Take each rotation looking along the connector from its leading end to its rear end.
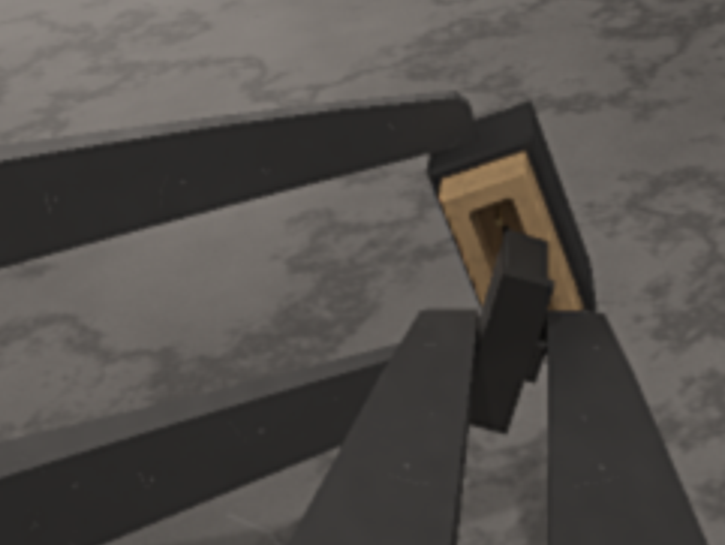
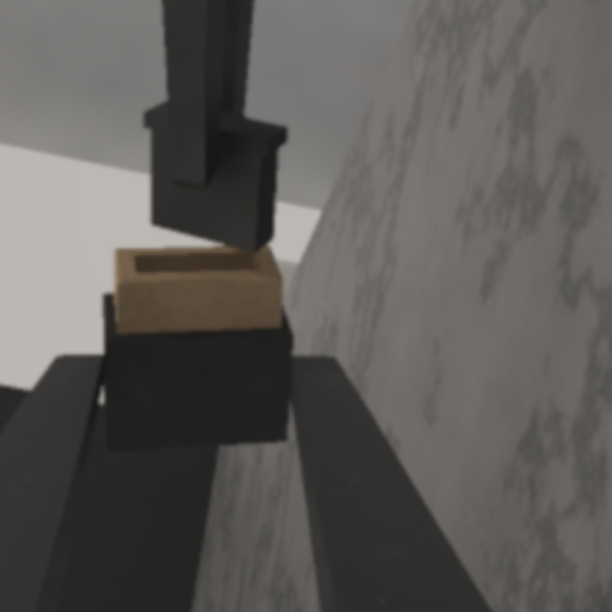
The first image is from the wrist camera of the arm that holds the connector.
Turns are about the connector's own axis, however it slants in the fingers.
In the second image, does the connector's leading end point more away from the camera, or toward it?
away
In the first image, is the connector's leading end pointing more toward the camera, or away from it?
away
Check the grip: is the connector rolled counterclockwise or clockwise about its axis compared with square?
counterclockwise
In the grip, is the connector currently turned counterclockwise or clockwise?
counterclockwise
